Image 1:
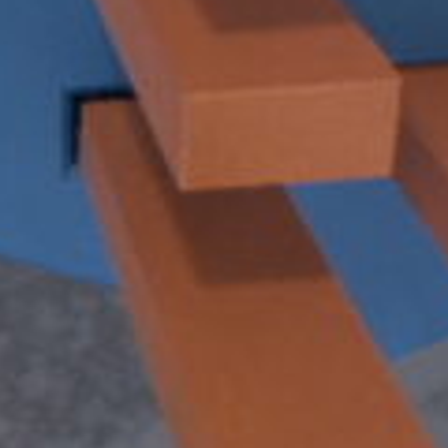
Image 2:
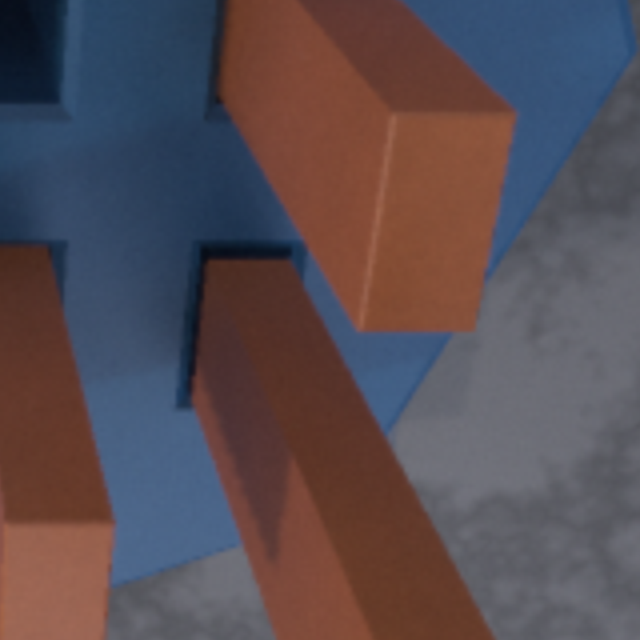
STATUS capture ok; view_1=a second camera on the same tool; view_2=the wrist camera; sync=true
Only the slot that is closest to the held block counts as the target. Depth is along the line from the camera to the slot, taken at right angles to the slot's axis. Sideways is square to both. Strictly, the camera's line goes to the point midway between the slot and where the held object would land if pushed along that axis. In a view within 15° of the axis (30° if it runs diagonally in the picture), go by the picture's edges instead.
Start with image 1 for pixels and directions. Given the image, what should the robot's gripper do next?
It's lined up and straight, so slide it straight in.
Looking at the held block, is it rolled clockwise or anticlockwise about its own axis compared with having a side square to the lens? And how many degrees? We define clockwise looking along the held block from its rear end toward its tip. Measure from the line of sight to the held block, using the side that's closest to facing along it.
clockwise, 22°
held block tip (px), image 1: (154,131)
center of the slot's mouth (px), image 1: (151,129)
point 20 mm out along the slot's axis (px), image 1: (194,224)
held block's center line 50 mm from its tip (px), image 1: (283,422)
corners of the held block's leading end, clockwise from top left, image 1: (80,102), (231,92), (227,159), (80,169)
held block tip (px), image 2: (239,331)
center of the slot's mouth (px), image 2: (240,327)
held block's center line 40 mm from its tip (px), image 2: (342,566)
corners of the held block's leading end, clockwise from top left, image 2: (207,259), (289,259), (270,400), (191,400)
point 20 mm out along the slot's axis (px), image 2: (285,428)
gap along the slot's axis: 0.11 cm
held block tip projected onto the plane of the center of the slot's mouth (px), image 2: (237,326)
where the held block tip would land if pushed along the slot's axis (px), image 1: (152,126)
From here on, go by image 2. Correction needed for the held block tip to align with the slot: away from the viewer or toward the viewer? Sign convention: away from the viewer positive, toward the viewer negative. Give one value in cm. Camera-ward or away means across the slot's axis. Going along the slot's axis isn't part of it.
0.03
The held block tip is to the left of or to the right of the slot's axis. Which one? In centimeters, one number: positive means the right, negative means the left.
-0.02
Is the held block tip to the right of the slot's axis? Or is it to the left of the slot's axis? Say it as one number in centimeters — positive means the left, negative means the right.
0.02
